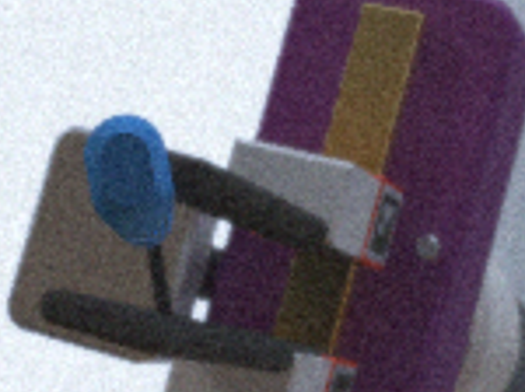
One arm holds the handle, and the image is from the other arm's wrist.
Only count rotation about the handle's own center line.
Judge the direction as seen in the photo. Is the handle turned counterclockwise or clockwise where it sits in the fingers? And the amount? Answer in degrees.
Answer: Counterclockwise, 26°
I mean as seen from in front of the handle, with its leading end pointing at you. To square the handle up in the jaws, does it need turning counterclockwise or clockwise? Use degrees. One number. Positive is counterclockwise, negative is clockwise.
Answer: -26
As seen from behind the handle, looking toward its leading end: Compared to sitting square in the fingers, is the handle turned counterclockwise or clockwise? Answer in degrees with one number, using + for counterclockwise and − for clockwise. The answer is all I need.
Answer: -26
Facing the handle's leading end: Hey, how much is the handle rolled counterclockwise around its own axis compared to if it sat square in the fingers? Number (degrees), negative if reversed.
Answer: 26
